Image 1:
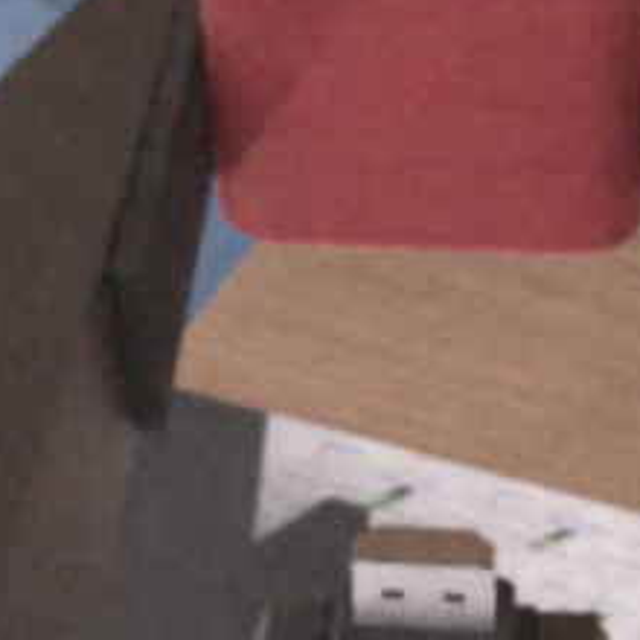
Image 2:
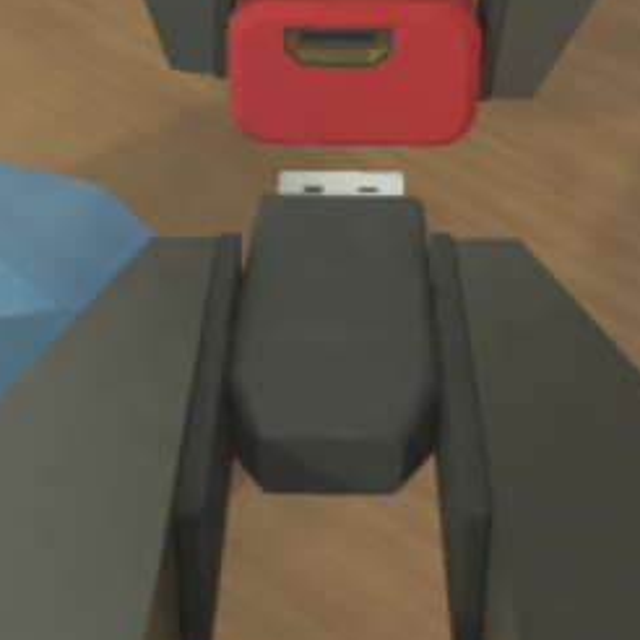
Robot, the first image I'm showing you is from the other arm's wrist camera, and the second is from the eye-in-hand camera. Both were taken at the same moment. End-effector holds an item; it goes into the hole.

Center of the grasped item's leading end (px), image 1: (425, 544)
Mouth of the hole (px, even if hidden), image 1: (404, 215)
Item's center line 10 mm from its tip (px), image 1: (426, 616)
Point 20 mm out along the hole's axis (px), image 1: (408, 384)
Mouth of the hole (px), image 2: (337, 47)
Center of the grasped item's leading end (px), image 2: (341, 188)
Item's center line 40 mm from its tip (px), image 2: (331, 420)
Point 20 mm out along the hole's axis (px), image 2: (333, 111)
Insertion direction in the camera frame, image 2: [0.00, -0.41, 0.91]
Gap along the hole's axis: 40.3 mm
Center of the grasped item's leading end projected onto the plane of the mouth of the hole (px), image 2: (347, 43)
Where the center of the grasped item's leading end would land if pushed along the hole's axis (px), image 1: (419, 220)

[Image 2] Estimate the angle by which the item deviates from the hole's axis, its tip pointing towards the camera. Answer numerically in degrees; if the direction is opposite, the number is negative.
-2

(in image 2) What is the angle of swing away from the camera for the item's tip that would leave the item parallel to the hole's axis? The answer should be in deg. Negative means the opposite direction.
-2

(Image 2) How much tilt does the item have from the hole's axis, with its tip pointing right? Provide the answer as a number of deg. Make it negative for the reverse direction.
0

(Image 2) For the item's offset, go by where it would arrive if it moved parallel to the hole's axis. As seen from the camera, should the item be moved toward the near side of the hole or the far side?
far

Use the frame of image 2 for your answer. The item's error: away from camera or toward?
Toward the camera.

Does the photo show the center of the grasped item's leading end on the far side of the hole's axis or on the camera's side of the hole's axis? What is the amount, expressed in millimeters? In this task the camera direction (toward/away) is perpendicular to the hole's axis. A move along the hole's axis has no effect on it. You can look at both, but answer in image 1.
Camera's side, 0.8 mm

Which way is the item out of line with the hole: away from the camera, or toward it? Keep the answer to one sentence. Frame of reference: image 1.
It is out of line toward the camera.
